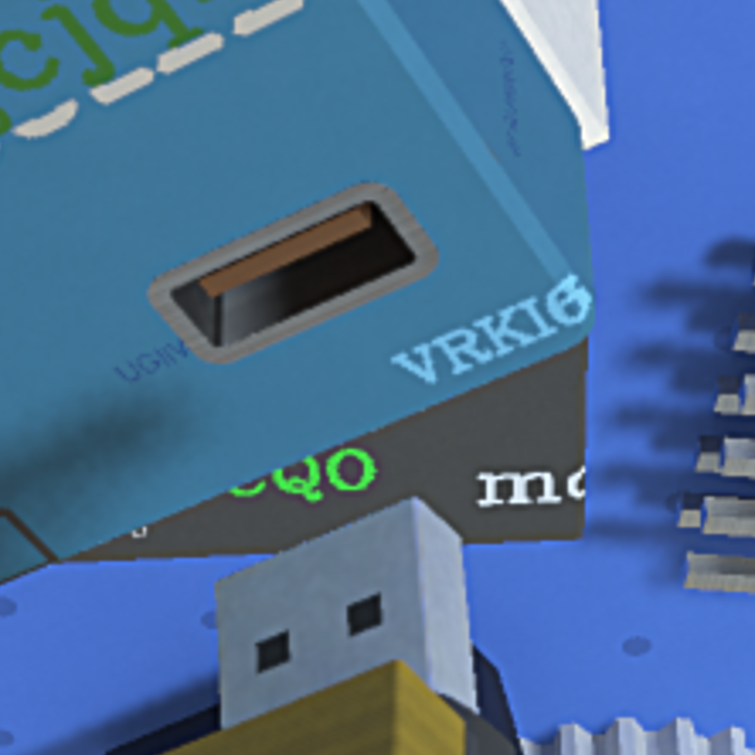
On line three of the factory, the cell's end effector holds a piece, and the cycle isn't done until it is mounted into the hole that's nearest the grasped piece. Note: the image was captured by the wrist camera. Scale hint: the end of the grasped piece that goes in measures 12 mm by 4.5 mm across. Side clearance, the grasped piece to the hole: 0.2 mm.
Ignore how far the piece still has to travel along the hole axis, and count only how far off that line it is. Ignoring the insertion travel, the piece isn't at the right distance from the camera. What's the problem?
It's too far from the camera.

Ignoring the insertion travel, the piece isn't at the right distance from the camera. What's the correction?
Bring it closer to the camera.

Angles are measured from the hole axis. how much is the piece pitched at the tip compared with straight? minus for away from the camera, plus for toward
+7°

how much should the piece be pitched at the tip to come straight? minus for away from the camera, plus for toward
-7°

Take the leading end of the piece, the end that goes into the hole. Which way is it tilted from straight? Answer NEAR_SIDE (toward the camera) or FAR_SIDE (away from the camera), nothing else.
NEAR_SIDE

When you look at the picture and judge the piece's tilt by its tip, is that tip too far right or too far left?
The tip is too far left.

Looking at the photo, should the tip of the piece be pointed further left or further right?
It should be pointed further right.

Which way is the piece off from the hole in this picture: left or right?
right

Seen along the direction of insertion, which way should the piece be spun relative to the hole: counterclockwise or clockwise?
It should be spun clockwise.
